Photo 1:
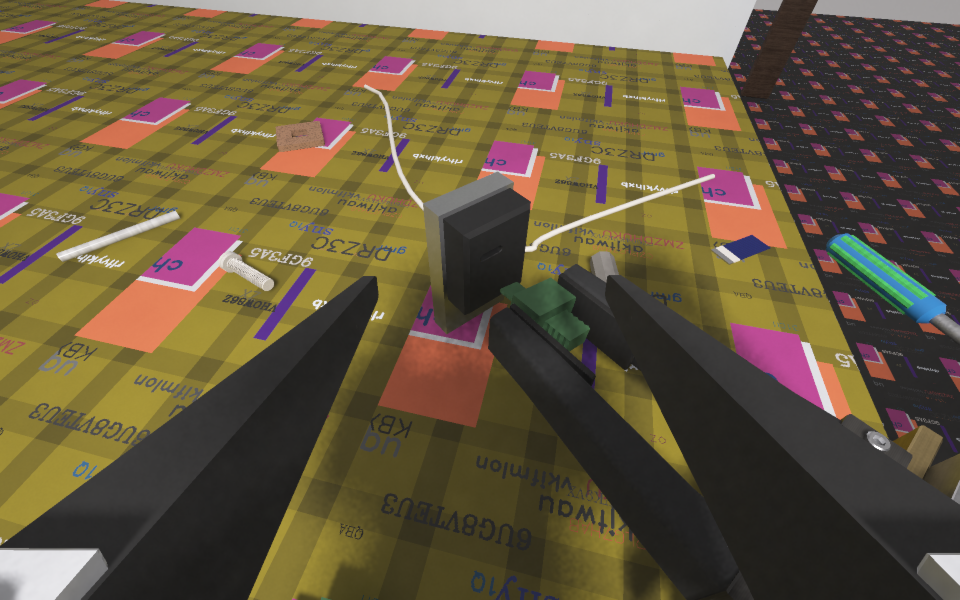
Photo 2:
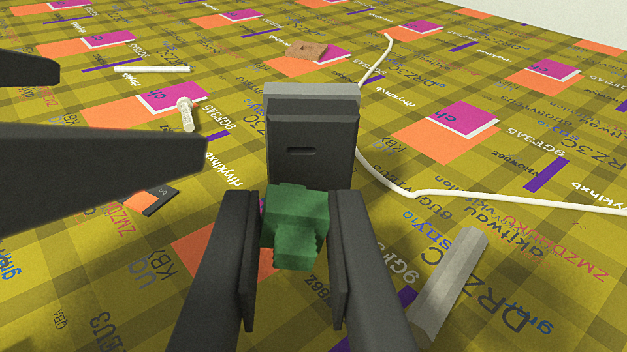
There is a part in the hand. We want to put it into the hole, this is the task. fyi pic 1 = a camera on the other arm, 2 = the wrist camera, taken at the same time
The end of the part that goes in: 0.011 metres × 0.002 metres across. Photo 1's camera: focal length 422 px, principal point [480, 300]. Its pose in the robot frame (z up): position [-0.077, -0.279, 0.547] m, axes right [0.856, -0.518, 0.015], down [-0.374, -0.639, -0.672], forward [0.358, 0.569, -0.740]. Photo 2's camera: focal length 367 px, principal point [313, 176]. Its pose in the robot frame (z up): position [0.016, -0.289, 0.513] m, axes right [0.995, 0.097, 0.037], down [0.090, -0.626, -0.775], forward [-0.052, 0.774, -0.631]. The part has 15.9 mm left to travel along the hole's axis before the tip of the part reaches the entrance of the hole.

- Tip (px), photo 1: [508, 286]
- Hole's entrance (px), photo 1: [491, 253]
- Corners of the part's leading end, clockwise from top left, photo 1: [500, 288], [517, 281], [516, 284], [499, 292]
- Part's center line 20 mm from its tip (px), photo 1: [542, 313]
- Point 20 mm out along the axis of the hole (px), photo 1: [522, 278]
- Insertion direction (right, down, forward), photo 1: [-0.63, -0.58, 0.51]
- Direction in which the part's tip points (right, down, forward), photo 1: [-0.65, -0.56, 0.52]
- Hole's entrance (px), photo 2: [301, 150]
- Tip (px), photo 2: [292, 185]
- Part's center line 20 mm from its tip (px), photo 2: [293, 221]
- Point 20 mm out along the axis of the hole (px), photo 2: [302, 180]
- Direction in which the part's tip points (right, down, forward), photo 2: [-0.06, -0.62, 0.79]
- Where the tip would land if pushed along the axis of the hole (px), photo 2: [292, 161]
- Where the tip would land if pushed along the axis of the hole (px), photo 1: [485, 266]
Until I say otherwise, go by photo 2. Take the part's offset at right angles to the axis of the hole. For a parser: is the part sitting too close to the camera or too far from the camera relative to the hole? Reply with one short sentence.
It is too far from the camera.
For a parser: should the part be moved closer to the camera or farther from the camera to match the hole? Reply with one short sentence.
It should be moved closer to the camera.
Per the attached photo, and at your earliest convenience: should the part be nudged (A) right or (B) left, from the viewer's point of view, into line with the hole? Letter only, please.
A
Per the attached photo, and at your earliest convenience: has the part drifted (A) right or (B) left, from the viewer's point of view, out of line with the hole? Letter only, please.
B
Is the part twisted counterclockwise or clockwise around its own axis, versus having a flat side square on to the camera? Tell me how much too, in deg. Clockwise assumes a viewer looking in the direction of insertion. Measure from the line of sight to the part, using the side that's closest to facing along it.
12° clockwise
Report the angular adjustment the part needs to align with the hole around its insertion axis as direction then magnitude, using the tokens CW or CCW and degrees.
CCW 11
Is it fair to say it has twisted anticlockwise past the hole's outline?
No
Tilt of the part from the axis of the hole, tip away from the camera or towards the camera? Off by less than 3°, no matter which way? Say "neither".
neither
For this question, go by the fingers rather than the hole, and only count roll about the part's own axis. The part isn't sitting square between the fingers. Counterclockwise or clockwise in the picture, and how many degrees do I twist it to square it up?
Counterclockwise, 11°
